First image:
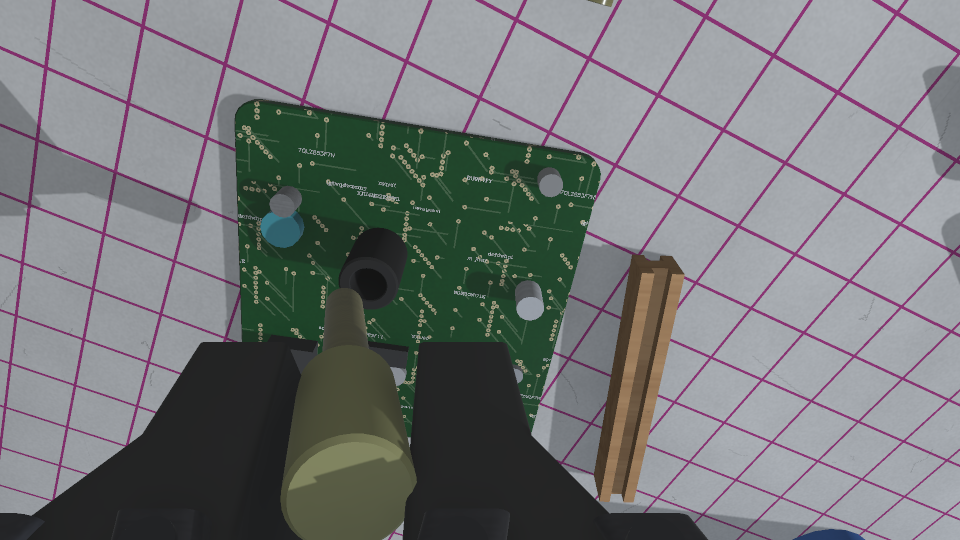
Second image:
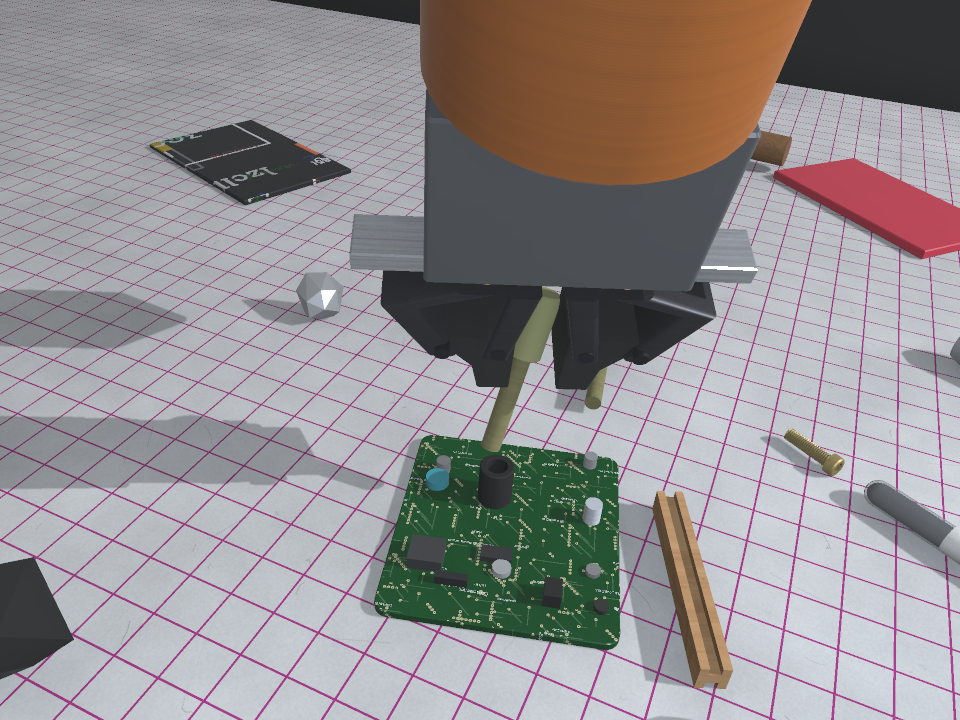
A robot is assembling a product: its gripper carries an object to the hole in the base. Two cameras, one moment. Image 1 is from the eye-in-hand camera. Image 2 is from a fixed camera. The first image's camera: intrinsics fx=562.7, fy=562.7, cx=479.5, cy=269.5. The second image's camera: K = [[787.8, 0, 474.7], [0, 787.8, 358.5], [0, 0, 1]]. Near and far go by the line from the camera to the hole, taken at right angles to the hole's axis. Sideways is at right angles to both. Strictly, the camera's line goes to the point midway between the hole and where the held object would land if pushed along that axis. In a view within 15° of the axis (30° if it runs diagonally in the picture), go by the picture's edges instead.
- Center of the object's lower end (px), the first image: (344, 305)
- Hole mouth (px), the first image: (368, 284)
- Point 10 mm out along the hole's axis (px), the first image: (357, 312)
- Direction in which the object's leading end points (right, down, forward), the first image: [-0.24, -0.24, 0.94]
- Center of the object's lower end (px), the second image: (490, 446)
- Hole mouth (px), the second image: (497, 465)
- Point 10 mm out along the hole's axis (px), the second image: (499, 442)
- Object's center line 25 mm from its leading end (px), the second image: (514, 377)
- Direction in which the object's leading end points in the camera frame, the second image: [-0.28, 0.88, 0.37]
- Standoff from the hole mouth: 8.0 mm
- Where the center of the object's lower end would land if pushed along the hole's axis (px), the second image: (489, 464)
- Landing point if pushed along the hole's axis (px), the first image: (353, 283)

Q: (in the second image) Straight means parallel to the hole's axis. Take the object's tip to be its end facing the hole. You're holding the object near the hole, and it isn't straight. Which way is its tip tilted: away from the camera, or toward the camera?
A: toward

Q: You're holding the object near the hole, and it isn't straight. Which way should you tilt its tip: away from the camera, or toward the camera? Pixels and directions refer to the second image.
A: away

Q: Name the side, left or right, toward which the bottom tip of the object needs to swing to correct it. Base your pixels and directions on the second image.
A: right

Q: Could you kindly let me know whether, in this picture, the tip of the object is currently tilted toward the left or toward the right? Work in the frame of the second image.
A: The tip is tilted toward the left.

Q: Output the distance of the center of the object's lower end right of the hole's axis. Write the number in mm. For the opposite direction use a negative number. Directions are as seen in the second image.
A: -2.7

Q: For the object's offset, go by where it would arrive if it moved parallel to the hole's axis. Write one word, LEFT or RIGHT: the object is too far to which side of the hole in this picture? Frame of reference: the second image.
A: LEFT

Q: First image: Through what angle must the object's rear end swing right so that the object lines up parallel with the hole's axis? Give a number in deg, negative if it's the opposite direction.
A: -8
